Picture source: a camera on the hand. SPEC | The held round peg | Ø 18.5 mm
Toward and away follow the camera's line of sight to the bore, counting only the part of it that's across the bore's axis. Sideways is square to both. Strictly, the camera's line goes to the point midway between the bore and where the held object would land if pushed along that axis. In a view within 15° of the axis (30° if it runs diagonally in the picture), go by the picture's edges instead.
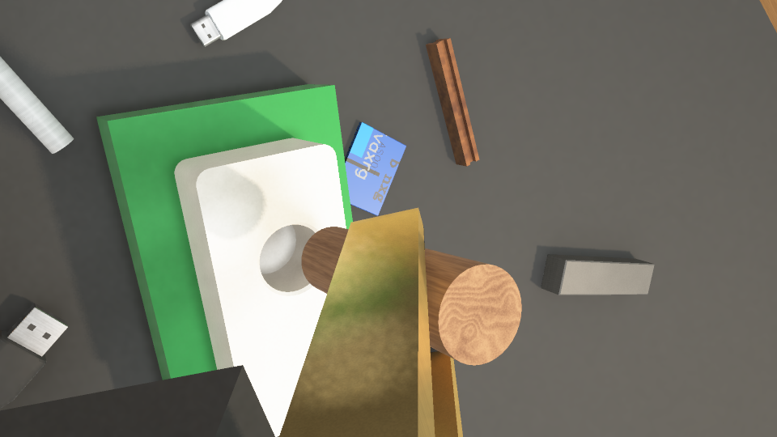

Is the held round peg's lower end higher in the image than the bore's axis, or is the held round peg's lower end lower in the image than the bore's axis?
higher
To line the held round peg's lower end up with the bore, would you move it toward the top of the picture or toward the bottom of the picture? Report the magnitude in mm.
down, 6 mm
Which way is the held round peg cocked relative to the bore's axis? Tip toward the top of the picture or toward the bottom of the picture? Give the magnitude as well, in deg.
down, 3°
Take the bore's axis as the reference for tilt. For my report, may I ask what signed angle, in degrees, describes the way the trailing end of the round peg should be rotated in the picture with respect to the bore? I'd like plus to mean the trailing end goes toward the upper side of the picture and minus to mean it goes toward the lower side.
-3°
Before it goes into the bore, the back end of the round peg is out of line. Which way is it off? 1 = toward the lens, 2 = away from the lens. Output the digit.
1
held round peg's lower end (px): (332, 259)
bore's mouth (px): (293, 259)
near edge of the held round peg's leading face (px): (305, 244)
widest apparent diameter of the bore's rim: 70 px
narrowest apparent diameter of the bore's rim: 61 px
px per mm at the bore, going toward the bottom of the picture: 3.2
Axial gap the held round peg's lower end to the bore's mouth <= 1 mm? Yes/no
no
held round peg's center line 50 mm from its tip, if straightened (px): (441, 316)
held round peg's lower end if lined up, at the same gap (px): (328, 279)
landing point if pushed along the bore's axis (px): (297, 240)
